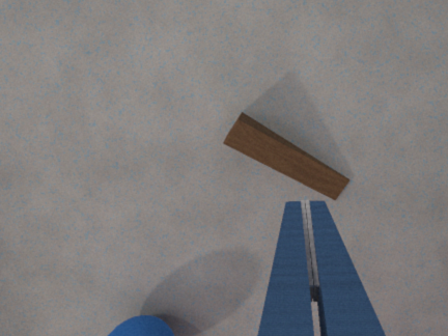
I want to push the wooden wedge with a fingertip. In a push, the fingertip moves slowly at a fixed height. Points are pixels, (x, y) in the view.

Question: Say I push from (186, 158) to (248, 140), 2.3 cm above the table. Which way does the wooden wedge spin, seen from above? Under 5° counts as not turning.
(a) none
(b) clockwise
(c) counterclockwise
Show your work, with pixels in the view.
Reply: In the view, it goes mostly right.
The center of mass is at (274, 151). Projected to the push's height, it's at (274, 156).
The push's line passes above the center of mass.
Pushing right, above the center of mass, turns it clockwise.
Answer: b
